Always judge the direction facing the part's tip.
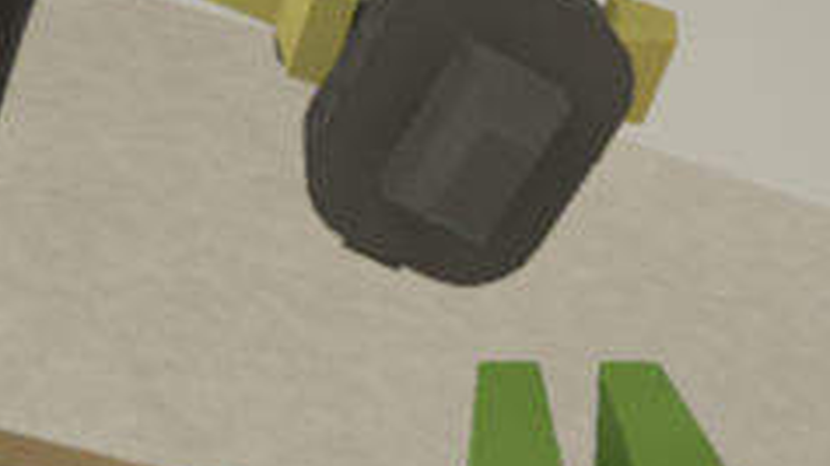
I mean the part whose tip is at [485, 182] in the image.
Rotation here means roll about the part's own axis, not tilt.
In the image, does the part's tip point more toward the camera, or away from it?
Toward
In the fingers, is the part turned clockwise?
Yes
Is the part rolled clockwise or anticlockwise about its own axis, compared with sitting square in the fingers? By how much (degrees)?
Clockwise, 10.7 degrees
